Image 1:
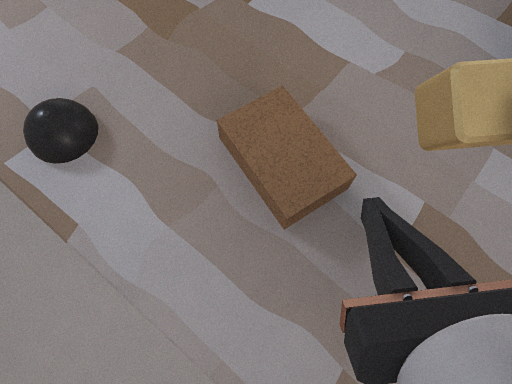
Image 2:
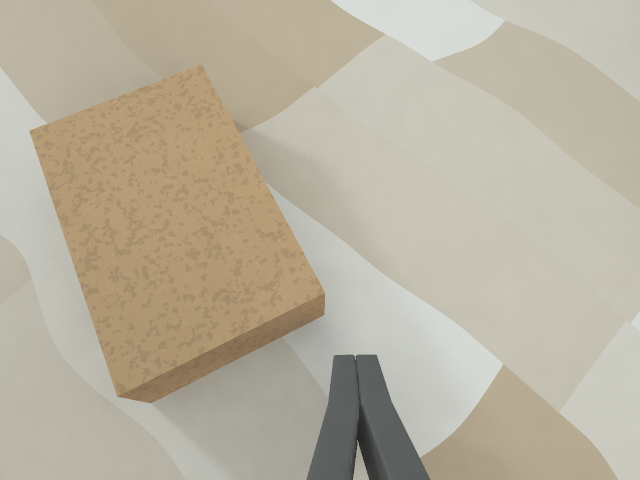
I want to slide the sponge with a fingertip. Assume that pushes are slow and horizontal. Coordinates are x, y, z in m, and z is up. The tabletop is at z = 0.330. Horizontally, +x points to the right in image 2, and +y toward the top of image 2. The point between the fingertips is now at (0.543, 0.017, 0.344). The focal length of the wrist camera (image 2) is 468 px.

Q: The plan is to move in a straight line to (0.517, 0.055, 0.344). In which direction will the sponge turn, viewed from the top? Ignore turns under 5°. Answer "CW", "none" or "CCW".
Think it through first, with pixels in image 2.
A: The push goes from (354, 377) to (271, 255).
In image 2, it goes mostly up.
The center of mass is at (178, 223).
The push's line passes right of the center of mass.
Pushing up, right of the center of mass, turns it counterclockwise.
Answer: CCW
